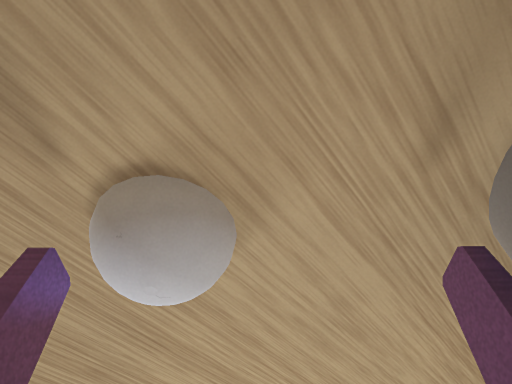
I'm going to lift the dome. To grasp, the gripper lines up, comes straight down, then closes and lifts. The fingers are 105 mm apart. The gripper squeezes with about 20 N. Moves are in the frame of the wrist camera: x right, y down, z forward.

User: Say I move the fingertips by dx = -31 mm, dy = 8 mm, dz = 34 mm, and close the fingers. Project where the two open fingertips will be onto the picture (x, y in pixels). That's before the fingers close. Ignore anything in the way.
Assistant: (27, 266) and (314, 265)

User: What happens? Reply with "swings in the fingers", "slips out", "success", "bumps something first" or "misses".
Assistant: success

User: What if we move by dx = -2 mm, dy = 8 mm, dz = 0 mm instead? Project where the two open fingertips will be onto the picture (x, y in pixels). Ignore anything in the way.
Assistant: (54, 293) and (440, 291)

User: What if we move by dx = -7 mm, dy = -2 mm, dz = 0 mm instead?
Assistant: (37, 257) and (423, 255)

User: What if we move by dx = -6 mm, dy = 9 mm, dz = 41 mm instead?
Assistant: (105, 266) and (377, 265)

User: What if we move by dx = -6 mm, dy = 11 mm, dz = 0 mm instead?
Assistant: (40, 304) and (426, 303)
